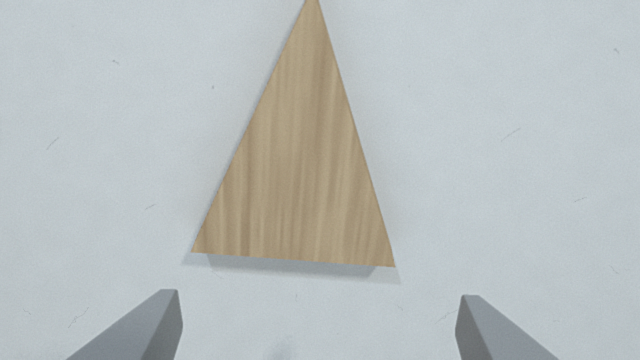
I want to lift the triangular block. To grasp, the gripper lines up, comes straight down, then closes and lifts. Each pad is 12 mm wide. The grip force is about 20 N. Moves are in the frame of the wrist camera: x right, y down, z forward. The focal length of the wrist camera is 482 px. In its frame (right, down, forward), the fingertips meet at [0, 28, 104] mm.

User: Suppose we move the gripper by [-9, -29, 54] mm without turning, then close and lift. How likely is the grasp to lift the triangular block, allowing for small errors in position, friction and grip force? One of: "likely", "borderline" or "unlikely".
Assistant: borderline

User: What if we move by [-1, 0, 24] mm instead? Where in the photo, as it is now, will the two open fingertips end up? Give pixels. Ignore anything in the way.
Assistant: [204, 283] and [429, 287]

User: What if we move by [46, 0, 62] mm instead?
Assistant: [364, 259] and [539, 263]
